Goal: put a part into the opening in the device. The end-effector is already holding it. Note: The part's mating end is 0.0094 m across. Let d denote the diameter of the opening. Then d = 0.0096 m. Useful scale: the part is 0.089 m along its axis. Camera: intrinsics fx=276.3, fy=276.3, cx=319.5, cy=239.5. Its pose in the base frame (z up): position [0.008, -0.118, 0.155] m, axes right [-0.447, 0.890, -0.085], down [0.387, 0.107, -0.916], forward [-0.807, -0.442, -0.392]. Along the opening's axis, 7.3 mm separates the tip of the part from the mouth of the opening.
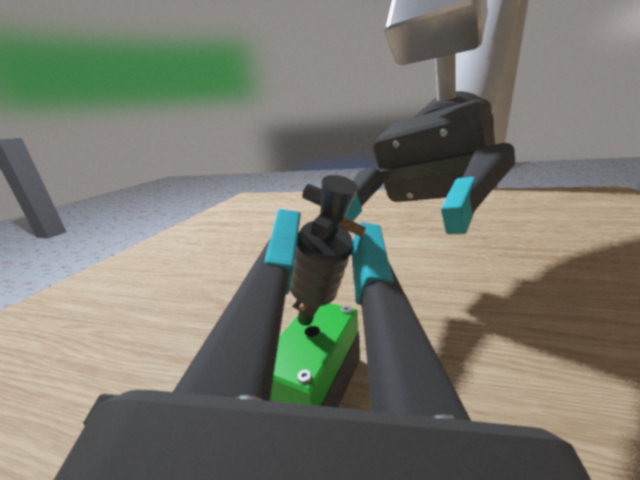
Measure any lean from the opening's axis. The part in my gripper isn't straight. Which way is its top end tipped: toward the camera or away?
Toward the camera.
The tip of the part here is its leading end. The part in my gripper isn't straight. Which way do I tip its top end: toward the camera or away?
Away from the camera.
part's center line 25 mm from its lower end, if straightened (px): [300, 282]
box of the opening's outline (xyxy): [303, 325, 320, 337]
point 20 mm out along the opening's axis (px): [308, 302]
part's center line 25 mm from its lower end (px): [312, 292]
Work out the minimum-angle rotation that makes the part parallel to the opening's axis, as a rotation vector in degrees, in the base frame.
[21, -9, 0]
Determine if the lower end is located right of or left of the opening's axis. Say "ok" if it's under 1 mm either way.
left
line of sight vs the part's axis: 34°
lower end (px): [305, 319]
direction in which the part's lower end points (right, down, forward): [-0.18, 0.75, 0.64]
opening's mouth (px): [312, 331]
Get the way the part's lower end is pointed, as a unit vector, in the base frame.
[-0.15, -0.36, -0.92]
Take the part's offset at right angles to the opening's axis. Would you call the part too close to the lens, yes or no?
No
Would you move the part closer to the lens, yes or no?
Yes
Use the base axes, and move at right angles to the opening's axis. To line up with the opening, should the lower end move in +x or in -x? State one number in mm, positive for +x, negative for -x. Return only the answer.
0
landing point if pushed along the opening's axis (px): [306, 329]
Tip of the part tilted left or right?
Left
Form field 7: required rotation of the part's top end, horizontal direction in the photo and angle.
Left, 13°
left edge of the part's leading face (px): [297, 319]
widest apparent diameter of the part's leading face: 15 px
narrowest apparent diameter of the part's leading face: 13 px
